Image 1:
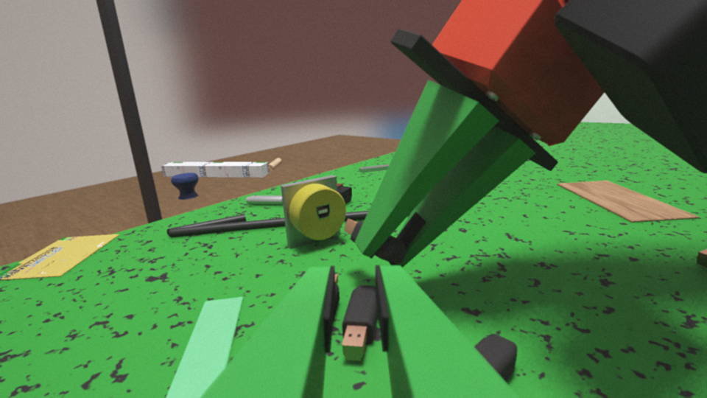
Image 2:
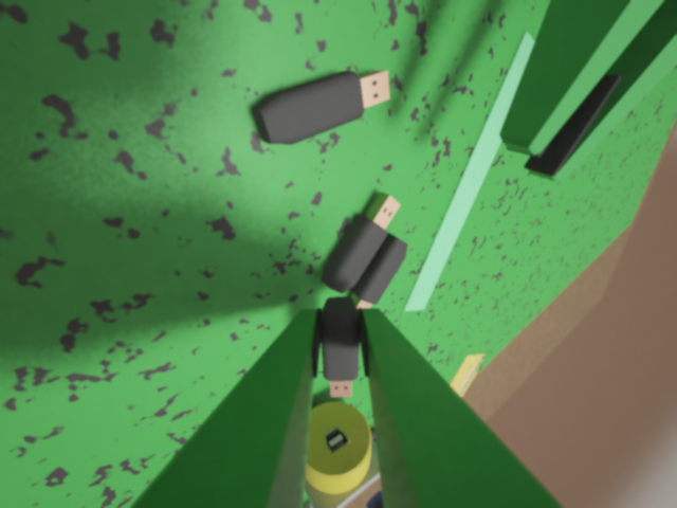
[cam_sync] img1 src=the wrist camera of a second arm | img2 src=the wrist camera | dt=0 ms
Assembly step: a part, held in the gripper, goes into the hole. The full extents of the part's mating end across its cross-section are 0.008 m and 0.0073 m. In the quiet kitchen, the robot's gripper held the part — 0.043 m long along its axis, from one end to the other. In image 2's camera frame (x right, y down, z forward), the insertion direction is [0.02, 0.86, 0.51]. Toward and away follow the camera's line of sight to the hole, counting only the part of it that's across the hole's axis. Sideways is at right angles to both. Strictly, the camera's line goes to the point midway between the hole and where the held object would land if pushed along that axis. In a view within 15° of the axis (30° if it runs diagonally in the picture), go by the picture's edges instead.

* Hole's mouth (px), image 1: [323, 211]
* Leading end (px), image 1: [350, 226]
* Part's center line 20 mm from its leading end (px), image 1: [370, 237]
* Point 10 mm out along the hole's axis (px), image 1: [330, 215]
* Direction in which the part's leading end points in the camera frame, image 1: [-0.52, -0.23, 0.82]
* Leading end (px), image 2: [341, 388]
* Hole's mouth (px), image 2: [335, 439]
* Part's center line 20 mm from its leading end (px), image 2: [340, 353]
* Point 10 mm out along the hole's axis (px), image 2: [335, 426]
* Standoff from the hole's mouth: 37.3 mm
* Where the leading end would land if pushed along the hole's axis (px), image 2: [342, 440]
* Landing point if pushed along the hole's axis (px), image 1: [320, 209]
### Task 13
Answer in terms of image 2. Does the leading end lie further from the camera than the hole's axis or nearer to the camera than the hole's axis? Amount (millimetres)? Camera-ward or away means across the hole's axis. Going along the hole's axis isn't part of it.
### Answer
0.6 mm nearer
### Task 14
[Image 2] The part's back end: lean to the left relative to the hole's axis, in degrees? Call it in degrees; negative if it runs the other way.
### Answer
0
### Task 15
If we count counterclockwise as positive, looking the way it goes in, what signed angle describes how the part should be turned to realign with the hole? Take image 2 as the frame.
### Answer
33°
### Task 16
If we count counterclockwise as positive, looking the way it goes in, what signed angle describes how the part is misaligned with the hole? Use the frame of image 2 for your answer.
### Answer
-33°
